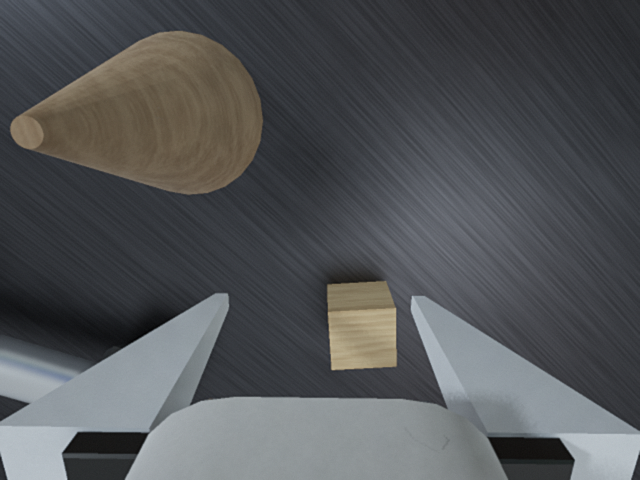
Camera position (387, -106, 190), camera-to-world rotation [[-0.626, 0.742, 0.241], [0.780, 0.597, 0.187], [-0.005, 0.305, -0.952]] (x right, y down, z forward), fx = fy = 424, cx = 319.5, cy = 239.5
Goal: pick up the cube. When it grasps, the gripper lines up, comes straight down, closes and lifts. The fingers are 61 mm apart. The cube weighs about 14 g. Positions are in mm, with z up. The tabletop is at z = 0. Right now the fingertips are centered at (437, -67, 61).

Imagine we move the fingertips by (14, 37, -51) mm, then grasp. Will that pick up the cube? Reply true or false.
true

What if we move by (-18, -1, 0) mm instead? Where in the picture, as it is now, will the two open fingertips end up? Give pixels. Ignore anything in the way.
(259, 258) and (448, 260)

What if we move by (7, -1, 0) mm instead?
(214, 312) and (395, 314)
